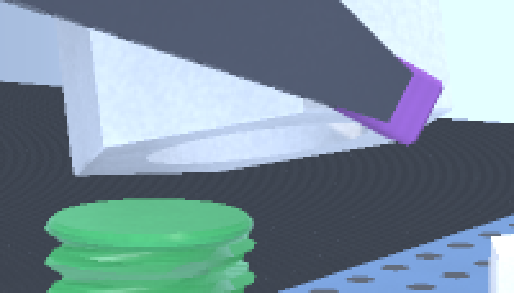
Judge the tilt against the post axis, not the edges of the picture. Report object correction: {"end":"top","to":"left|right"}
{"end":"top","to":"right"}
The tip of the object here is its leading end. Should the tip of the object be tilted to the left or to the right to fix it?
The tip should be tilted to the left.
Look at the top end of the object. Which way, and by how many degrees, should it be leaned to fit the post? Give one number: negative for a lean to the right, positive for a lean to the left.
-7°
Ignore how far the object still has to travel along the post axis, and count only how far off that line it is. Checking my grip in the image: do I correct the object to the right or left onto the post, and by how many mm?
Left, 12.0 mm
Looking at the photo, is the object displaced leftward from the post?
No
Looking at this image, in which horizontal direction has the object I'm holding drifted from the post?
To the right.
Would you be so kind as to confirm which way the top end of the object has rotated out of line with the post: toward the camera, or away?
Away
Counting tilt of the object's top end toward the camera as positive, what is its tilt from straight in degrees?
-16°
